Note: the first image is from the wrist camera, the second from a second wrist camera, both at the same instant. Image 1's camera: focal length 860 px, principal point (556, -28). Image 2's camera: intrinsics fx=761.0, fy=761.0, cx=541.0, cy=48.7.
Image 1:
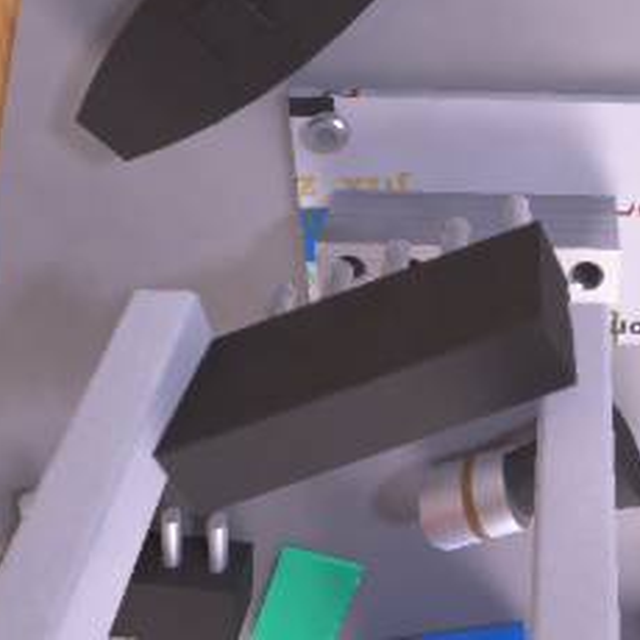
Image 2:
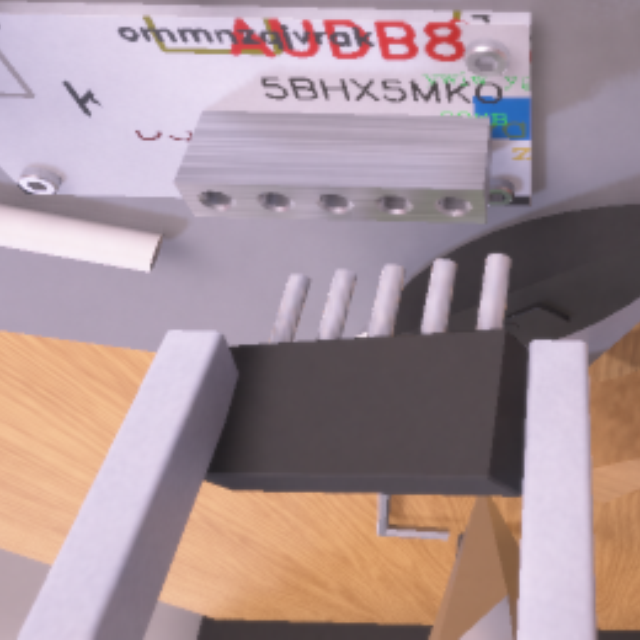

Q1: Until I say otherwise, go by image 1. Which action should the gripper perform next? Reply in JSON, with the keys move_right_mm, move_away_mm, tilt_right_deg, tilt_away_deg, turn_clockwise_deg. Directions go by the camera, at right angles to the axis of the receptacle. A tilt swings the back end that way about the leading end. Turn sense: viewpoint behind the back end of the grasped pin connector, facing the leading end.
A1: {"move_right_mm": 9.4, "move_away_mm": 6.1, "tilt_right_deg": -3, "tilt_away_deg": 3, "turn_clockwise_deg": 23}
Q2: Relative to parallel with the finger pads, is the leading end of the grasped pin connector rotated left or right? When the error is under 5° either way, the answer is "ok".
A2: ok
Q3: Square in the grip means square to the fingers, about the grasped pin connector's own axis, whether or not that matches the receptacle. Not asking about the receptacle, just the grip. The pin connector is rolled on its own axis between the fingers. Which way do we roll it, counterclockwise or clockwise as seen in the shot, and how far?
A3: Clockwise, 23°
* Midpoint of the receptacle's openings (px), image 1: (467, 272)
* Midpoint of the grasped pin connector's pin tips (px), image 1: (398, 249)
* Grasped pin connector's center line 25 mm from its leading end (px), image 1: (365, 410)
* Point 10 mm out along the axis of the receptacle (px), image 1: (457, 328)
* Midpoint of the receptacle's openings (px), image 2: (334, 203)
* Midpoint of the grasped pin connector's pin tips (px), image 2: (394, 269)
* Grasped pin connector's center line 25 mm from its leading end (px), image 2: (348, 471)
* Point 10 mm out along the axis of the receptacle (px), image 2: (318, 273)
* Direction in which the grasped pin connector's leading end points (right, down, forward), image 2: [0.09, -0.76, 0.64]
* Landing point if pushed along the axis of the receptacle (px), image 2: (400, 234)
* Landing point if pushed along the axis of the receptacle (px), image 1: (406, 222)
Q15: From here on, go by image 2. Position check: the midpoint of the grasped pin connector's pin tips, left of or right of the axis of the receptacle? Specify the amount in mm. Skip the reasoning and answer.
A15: Right, 10 mm
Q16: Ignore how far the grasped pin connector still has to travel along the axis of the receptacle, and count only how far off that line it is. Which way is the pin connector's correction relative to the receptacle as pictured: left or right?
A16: Left
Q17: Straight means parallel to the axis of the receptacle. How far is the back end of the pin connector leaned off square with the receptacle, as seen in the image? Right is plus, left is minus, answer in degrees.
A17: -3°
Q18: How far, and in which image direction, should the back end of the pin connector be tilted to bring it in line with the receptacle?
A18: 3° to the right
